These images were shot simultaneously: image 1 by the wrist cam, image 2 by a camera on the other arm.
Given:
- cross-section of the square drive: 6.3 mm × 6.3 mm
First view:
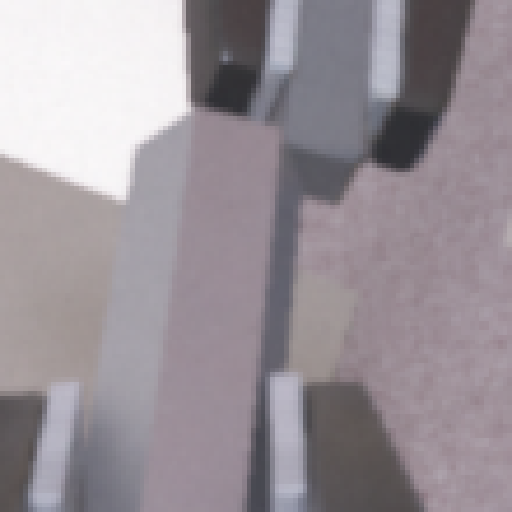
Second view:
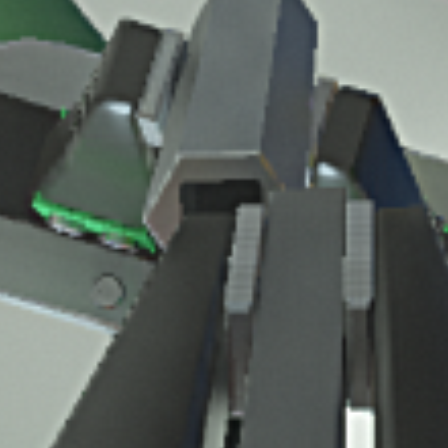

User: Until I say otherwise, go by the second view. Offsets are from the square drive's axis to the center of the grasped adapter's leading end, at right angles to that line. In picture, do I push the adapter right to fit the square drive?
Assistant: Yes

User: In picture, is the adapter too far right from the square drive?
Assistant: No

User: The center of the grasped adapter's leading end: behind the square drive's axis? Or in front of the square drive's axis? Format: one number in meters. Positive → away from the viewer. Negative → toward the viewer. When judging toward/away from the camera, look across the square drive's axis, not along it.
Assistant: 0.0012

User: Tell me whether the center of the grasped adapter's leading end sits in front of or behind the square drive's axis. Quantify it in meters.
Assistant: Behind, 0.0012 m

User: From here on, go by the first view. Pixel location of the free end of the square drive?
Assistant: [312, 175]

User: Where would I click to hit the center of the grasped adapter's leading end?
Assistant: [218, 164]

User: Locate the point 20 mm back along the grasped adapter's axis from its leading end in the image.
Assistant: [192, 375]

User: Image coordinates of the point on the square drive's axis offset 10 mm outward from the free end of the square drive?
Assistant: [303, 275]

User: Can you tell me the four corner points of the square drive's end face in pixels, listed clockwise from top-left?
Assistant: [288, 144], [356, 161], [334, 206], [268, 189]

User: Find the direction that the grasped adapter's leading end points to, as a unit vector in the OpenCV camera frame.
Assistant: [0.09, -0.68, 0.73]

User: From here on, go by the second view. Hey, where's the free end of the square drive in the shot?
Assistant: [310, 221]

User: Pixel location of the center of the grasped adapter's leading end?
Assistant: [222, 218]

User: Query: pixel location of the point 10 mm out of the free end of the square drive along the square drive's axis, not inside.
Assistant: [314, 175]

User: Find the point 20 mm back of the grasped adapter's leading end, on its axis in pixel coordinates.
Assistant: [237, 129]

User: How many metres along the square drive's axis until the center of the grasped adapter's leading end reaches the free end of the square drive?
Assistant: 0.0013 m

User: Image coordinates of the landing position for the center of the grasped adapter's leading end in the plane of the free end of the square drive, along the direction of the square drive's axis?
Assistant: [221, 225]

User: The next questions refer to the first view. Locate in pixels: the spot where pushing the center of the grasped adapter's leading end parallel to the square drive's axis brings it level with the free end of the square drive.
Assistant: [220, 151]
